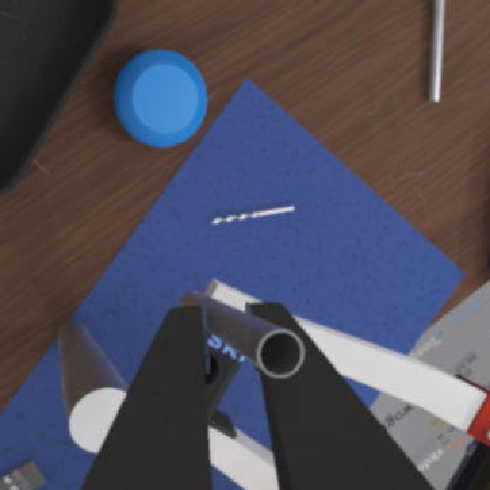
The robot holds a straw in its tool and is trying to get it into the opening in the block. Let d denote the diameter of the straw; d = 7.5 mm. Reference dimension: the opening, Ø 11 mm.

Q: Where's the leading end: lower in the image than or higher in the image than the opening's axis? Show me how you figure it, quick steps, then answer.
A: Leading end at (192, 303), opening at (201, 368)
Gap along the axis ≈ 19.1 mm
Pushed straight in, it lands at (192, 298)
Its miss has a component of 70.9 px up in the image
Scale that way ≈ 3.18 px/mm
Offset = 70.9 / 3.18 = 22.3 mm
Final answer: Higher
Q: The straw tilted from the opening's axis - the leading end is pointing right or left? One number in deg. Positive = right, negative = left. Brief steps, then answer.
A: Leading end at (192, 303)
50 mm back along its center line: (227, 323)
If it were straight, that would be at (191, 326)
The difference has a component of 36.1 px right
At about 4.74 px/mm, that's 36.1 / 4.74 = 7.6 mm
Its tail end leans asin(7.6 / 50) = 9° that way, so its leading end points left
Final answer: -9
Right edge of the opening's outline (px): (218, 368)
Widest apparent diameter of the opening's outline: 35 px
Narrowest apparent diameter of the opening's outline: 34 px
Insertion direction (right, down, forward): [-0.07, -0.04, 1.00]
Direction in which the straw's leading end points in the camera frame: [-0.22, -0.03, 0.98]
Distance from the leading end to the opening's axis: 22.4 mm
